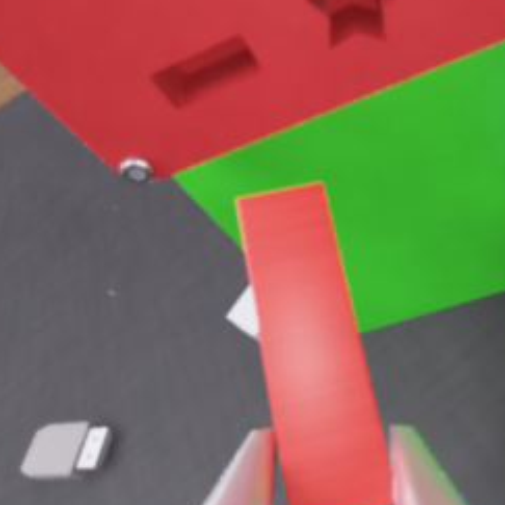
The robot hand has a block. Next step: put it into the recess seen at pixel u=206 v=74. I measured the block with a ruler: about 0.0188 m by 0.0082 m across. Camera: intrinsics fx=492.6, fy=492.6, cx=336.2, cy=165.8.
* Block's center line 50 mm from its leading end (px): (331, 446)
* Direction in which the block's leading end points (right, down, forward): [-0.23, -0.91, 0.34]
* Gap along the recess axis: 4.2 mm
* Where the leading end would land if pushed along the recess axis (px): (280, 182)
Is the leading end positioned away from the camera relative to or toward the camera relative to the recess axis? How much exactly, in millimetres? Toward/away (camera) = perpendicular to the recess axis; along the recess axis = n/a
Away, 26.8 mm
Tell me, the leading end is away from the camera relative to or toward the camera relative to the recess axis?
Away
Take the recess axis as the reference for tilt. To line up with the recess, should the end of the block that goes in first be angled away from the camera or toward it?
away
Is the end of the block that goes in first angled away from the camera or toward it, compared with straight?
toward
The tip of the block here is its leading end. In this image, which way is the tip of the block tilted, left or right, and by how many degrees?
Left, 13.3 degrees
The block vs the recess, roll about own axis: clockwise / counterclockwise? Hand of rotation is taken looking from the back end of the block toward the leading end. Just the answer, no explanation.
Clockwise
